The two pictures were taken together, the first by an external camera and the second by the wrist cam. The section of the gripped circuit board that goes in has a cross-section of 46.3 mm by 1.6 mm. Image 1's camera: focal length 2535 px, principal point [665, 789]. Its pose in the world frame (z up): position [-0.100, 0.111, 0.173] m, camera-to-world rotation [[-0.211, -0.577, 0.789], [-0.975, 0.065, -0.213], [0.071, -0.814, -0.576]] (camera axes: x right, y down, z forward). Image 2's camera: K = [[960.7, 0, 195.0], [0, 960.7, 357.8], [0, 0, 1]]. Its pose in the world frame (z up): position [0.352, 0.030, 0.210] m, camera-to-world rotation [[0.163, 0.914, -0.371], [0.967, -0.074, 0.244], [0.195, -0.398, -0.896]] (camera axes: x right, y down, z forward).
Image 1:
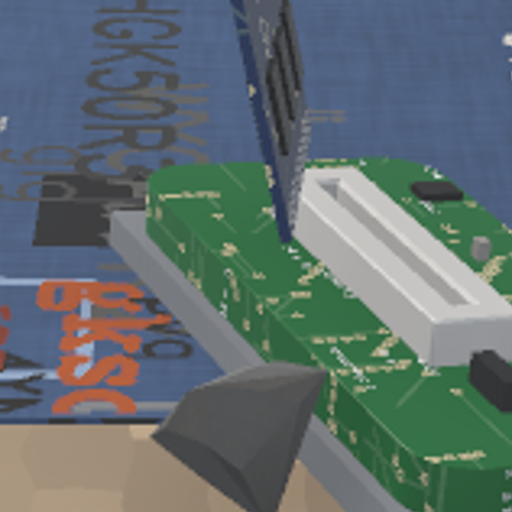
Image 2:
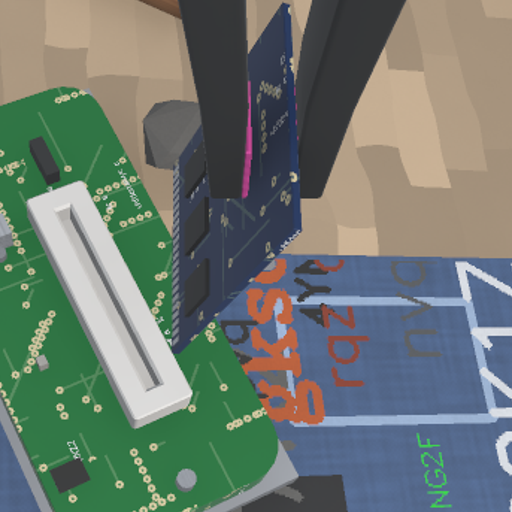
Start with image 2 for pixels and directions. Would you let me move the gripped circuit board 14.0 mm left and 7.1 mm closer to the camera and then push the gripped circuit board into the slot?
Not yet. Tilt the gripped circuit board's rear end 15.2° left and 2.2° closer to the camera, pivoting on its leading end. Turn it 26.8° counterclockwise, as seen from its rear end. Then make that move, and guide it straight in.
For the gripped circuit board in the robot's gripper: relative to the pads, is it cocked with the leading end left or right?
Left
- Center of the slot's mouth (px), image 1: [393, 239]
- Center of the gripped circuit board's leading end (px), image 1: [297, 183]
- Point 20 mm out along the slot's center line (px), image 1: [406, 108]
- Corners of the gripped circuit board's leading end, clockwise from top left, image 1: [301, 131], [311, 130], [292, 241], [281, 242]
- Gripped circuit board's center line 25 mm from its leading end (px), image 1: [262, 12]
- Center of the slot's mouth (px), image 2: [106, 293]
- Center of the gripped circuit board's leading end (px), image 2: [175, 256]
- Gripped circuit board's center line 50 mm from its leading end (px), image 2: [275, 130]
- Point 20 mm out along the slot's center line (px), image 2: [109, 252]
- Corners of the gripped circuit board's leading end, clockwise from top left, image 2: [172, 167], [179, 169], [178, 352], [171, 351]
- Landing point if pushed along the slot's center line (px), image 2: [172, 274]
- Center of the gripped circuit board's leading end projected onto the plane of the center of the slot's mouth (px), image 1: [292, 240]
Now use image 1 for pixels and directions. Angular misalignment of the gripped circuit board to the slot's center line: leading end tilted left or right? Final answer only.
Right
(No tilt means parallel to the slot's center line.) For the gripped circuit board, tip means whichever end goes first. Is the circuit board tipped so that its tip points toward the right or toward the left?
Its tip points toward the right.
